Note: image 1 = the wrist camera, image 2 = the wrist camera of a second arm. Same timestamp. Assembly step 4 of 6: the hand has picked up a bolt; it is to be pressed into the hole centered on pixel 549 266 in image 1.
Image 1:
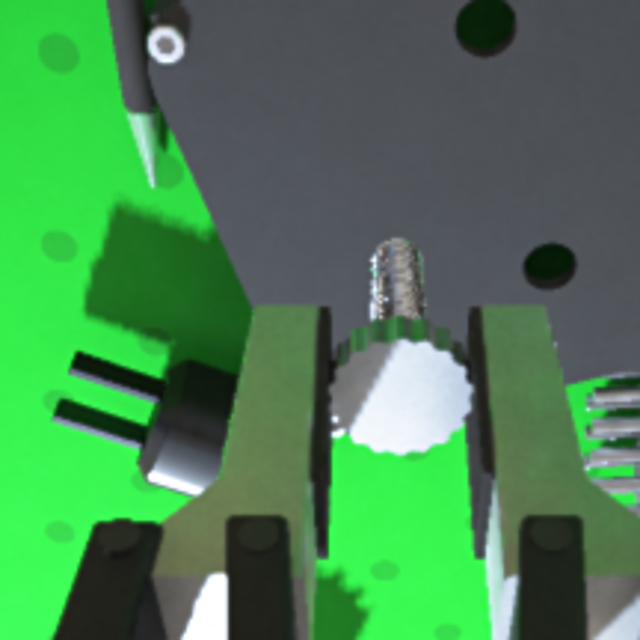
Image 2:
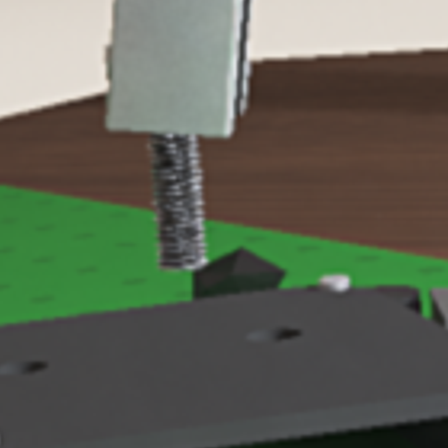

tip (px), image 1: (397, 259)
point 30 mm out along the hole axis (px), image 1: (573, 367)
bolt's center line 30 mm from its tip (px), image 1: (400, 374)
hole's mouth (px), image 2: (274, 334)
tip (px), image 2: (182, 266)
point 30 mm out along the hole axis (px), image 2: (262, 160)
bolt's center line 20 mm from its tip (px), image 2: (172, 139)
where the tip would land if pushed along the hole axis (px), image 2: (190, 376)
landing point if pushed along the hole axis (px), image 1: (395, 205)
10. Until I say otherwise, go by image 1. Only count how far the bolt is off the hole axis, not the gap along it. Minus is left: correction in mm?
24.7 mm
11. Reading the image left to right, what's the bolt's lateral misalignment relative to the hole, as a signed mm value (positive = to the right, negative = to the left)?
-24.7 mm
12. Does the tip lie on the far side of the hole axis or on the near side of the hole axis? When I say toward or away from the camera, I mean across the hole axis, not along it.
near side
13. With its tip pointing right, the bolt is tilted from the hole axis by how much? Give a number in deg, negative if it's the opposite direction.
0.0
